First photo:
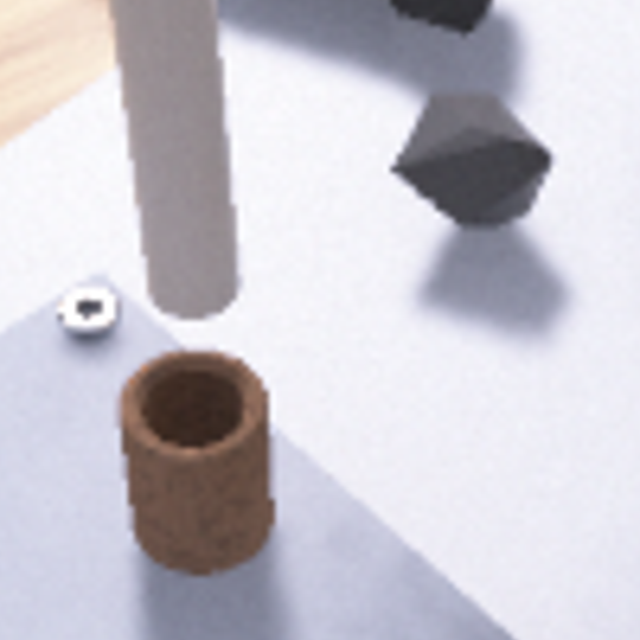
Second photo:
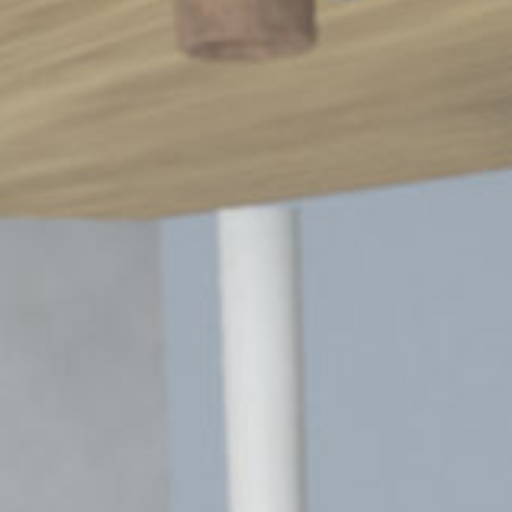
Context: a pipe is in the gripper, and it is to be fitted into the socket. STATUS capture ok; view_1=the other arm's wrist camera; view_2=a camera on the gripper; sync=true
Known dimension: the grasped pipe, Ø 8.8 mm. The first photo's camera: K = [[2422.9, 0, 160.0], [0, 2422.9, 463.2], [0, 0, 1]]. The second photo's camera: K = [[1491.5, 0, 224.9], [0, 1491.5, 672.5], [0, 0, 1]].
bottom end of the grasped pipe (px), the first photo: (194, 284)
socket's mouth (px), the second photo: (246, 49)
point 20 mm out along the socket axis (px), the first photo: (180, 259)
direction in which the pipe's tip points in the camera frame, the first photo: [0.08, 0.59, 0.80]
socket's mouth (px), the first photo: (192, 401)
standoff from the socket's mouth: 16.3 mm
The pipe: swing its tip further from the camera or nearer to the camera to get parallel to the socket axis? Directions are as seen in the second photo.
further
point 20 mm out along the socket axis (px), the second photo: (252, 245)
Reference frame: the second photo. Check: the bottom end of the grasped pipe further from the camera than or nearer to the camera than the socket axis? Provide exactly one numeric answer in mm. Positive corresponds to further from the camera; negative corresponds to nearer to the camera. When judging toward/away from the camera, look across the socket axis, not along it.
-0.7
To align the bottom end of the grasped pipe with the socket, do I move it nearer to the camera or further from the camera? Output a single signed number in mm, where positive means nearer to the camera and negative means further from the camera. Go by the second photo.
-0.7
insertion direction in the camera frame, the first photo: [0.07, 0.63, 0.77]
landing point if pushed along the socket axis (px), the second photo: (254, 47)
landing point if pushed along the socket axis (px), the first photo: (203, 398)
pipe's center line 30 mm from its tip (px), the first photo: (168, 48)
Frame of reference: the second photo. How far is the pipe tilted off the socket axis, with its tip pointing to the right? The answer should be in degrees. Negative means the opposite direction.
0
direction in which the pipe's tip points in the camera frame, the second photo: [-0.04, -0.96, -0.27]
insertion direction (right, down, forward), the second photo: [-0.03, -0.98, -0.22]
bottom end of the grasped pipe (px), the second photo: (259, 208)
